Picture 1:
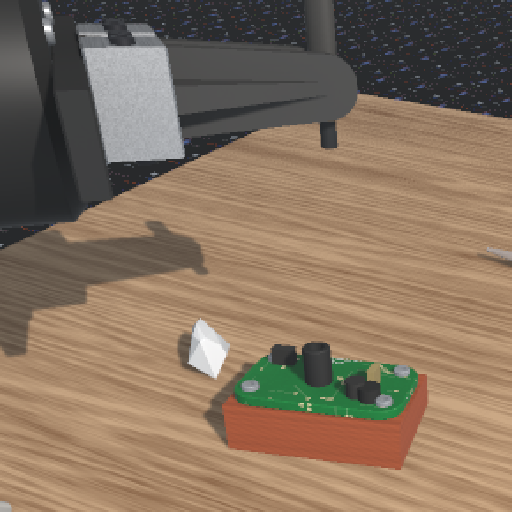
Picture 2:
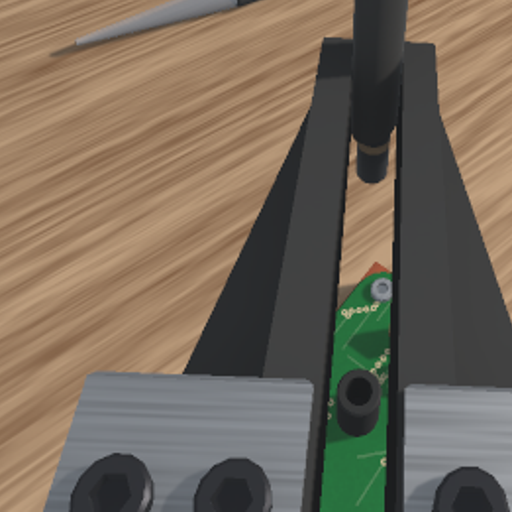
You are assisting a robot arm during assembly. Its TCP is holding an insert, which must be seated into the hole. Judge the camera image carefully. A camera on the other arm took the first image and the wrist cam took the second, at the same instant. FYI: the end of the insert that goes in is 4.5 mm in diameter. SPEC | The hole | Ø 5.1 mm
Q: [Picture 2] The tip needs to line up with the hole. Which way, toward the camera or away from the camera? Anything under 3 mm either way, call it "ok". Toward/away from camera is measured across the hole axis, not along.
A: toward
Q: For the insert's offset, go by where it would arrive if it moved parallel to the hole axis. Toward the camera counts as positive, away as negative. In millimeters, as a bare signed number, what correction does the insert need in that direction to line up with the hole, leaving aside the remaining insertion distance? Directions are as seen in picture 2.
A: 9
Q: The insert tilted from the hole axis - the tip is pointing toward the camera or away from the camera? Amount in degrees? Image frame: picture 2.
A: 0.0 deg
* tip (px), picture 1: [329, 147]
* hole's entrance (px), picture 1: [315, 346]
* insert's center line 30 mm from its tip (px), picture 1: [319, 23]
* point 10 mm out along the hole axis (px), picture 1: [312, 316]
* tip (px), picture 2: [371, 171]
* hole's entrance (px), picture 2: [358, 391]
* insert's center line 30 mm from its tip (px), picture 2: [380, 15]
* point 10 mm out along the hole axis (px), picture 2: [360, 370]
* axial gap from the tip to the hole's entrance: 58 mm
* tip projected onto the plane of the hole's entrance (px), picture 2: [361, 343]
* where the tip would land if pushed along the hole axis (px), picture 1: [344, 342]
